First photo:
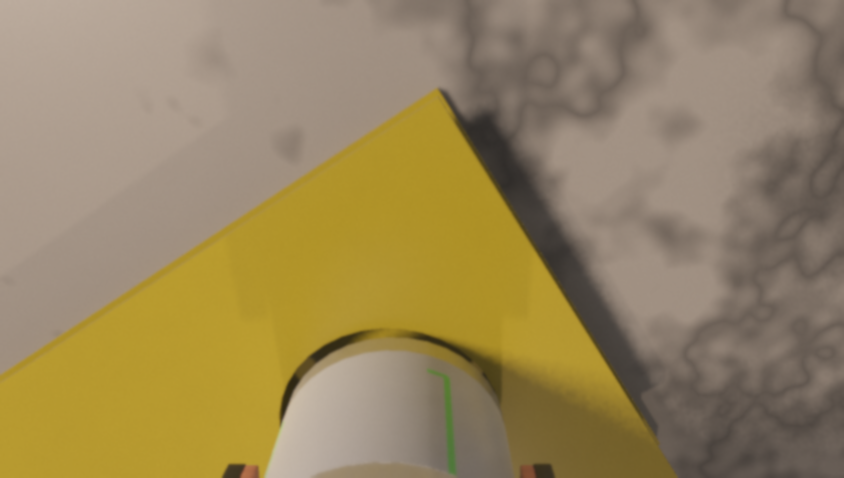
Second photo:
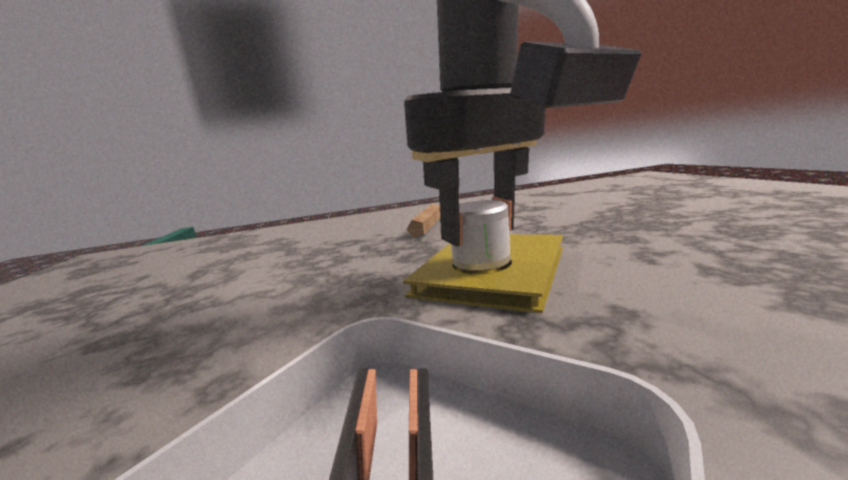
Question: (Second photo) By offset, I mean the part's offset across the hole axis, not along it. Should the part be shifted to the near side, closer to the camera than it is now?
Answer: No
